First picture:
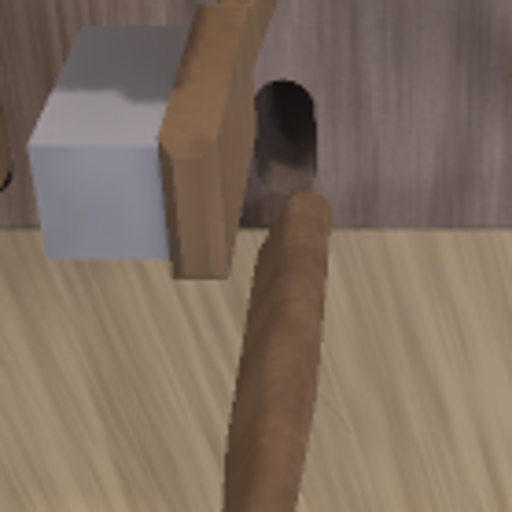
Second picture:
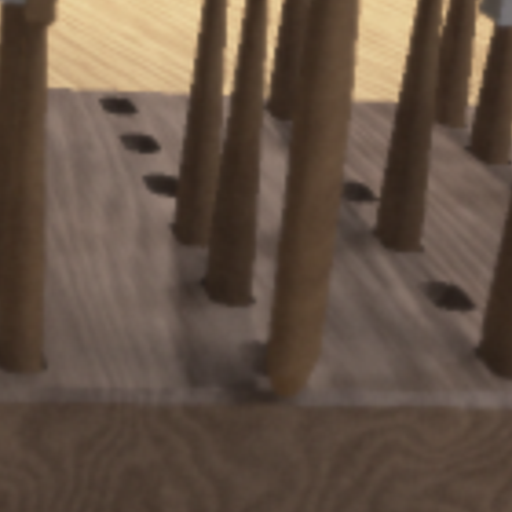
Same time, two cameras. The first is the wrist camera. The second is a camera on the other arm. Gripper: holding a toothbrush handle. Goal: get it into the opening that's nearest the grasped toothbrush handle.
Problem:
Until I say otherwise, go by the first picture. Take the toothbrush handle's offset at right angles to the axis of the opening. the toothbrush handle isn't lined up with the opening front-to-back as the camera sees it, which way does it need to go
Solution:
forward, toward the camera

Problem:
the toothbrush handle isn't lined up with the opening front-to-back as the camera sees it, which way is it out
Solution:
back, away from the camera

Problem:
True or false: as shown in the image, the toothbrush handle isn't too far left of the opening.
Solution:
True

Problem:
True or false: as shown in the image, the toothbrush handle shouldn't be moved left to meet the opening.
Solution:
False

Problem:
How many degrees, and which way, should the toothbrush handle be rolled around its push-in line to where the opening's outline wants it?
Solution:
29° counterclockwise.

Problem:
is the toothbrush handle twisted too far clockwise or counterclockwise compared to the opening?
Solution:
clockwise
